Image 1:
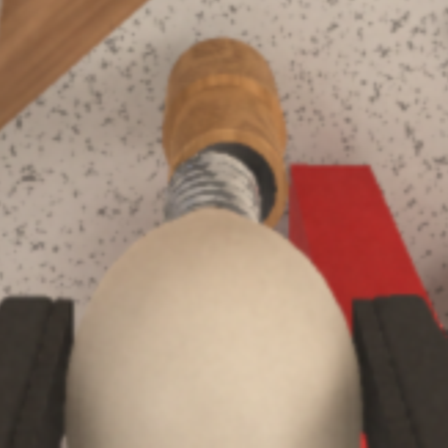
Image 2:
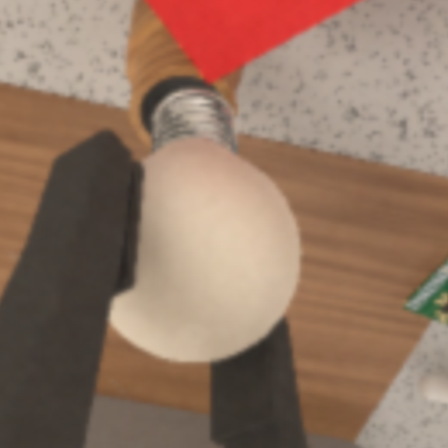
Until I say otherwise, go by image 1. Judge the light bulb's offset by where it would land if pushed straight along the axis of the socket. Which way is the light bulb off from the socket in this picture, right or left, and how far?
Left, 2.9 mm

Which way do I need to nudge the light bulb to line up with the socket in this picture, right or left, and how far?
Right, 2.9 mm

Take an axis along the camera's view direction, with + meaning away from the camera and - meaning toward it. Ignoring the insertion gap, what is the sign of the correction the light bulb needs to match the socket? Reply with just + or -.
-

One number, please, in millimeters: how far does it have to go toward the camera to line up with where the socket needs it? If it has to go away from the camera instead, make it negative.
+0.8 mm
